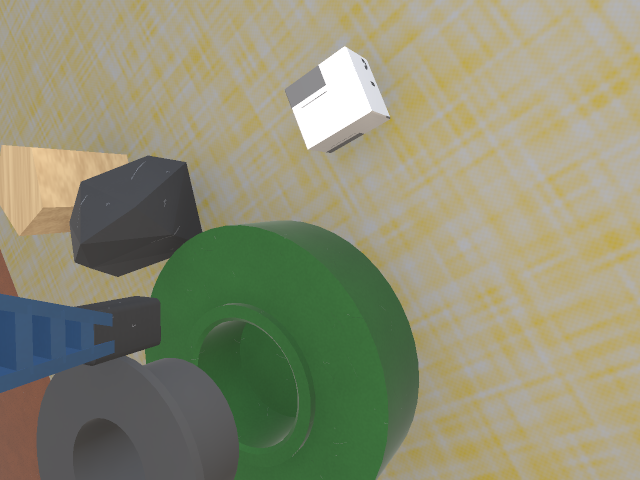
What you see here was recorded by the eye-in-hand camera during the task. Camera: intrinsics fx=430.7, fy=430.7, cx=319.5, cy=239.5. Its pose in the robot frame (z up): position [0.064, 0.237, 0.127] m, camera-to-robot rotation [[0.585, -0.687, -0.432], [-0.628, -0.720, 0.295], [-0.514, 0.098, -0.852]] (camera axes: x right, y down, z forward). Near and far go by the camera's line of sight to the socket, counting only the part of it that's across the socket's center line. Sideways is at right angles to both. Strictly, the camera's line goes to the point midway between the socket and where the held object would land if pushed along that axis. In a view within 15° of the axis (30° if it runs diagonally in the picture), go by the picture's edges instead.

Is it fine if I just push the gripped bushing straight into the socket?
No. Tilt the gripped bushing's tail end 5° further from the camera, pivoting on its leading end. Shift the gripped bushing 2.3 mm toward the top of the picture and 5.3 mm further from the camera. Then push it straight in.
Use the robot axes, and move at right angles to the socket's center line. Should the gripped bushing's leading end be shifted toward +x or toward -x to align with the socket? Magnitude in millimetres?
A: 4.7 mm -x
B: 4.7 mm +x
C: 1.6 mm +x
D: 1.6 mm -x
A
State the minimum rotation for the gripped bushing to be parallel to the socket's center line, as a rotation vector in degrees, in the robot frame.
[0, -5, 0]
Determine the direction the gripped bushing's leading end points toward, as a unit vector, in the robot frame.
[-0.09, 0.00, -1.00]
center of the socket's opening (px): x=241, y=385
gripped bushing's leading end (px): x=179, y=432
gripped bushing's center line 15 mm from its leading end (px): x=128, y=461
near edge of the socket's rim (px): x=284, y=360
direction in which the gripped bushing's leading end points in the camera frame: [0.46, -0.03, 0.89]
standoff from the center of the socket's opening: 29.6 mm
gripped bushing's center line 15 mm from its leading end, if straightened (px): x=125, y=464
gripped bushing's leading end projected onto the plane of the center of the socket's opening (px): x=255, y=386
